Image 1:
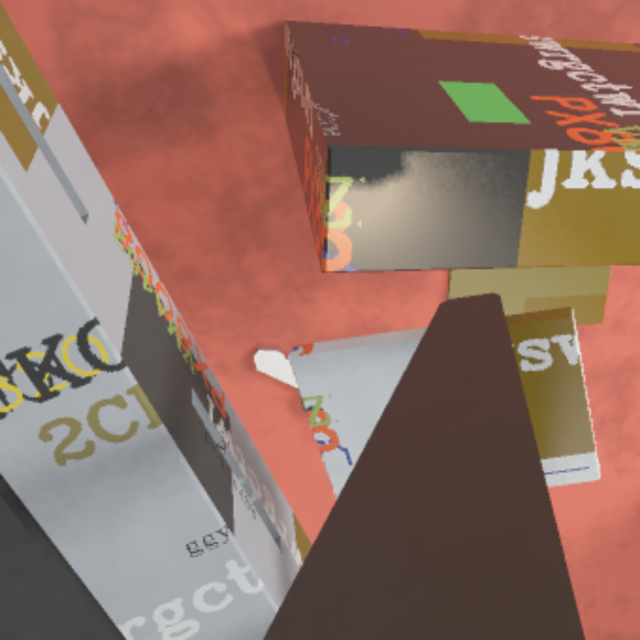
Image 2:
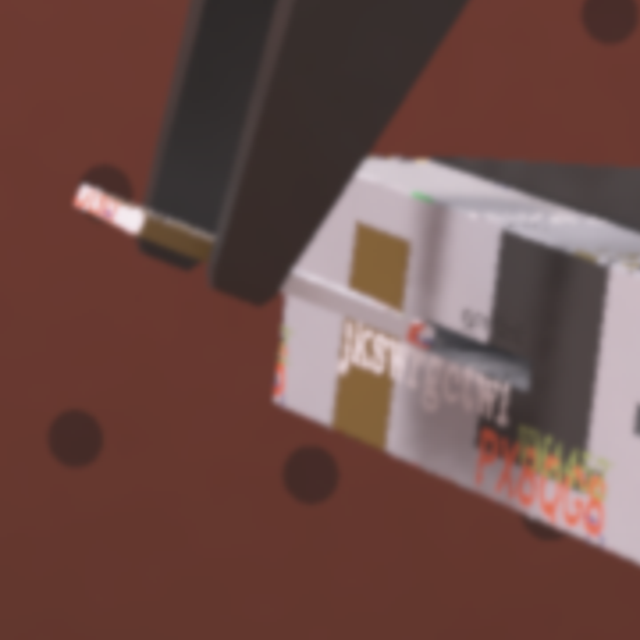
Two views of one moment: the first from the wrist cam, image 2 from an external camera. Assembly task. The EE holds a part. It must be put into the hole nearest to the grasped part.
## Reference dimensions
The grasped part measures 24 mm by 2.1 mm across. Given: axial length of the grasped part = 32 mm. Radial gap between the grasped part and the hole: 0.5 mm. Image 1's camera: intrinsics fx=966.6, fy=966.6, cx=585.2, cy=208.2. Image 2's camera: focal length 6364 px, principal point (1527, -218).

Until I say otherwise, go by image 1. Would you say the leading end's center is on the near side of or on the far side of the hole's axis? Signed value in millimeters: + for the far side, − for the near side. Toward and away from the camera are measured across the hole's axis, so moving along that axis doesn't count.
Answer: -4
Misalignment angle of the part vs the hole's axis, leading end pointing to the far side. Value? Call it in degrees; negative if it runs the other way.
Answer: 10
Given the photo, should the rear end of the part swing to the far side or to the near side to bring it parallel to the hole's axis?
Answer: Far side
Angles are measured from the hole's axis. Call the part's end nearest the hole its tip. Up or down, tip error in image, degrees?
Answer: Up 16°
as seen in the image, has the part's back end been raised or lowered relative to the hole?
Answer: it's been lowered.
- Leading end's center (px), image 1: (317, 434)
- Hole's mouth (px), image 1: (238, 473)
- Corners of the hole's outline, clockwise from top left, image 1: (191, 387), (280, 536), (282, 553), (191, 402)
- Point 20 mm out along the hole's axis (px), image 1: (396, 403)
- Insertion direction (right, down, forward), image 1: [-0.91, 0.38, -0.19]
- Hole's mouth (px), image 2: (476, 355)
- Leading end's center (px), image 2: (396, 322)
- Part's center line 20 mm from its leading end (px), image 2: (218, 252)
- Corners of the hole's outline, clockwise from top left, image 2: (427, 319), (531, 360), (527, 391), (423, 349)
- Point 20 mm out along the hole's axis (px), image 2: (294, 347)
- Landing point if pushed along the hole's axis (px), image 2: (493, 327)
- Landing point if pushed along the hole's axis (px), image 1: (228, 473)
